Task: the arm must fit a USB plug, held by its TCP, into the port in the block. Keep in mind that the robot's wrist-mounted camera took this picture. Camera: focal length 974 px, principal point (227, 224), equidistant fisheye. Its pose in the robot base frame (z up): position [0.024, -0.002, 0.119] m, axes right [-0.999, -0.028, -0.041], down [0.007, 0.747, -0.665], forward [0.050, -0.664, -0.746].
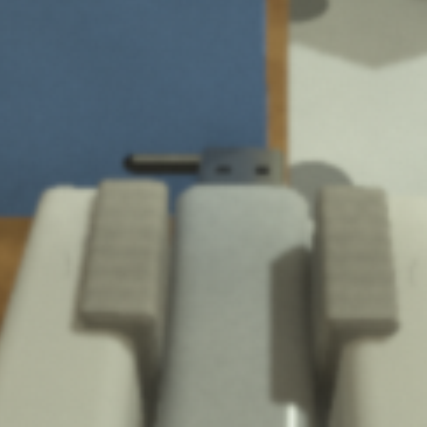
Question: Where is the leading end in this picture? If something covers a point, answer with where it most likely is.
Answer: (242, 155)
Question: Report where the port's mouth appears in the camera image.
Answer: (165, 164)
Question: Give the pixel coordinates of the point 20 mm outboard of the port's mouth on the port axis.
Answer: (149, 326)
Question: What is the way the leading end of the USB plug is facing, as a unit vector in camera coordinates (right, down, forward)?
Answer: [0.03, -0.75, 0.66]
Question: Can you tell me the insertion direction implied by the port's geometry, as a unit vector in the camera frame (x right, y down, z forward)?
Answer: [0.03, -0.75, 0.66]
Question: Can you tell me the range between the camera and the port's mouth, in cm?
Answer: 9.8 cm
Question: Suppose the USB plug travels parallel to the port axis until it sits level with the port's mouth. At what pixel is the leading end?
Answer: (243, 145)
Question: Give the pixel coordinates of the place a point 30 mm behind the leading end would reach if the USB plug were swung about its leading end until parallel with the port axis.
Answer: (236, 426)
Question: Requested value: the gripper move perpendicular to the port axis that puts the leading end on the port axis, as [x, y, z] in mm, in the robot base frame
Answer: [7.9, 0.0, -2.5]
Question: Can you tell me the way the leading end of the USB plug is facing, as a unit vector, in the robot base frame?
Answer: [0.00, -1.00, 0.00]
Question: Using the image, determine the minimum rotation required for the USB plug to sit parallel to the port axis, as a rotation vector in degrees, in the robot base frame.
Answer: [0, 0, 0]
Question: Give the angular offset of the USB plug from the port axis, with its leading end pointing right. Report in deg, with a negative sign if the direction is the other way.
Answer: 0.0
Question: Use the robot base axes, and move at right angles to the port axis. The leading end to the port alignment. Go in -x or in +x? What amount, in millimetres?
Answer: +x, 7.9 mm
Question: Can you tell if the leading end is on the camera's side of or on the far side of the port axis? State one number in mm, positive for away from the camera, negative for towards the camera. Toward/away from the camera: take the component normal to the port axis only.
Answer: -3.3
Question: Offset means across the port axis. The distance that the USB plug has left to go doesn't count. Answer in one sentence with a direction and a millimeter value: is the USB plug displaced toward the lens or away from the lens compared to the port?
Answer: It is displaced 3.3 mm toward the lens.
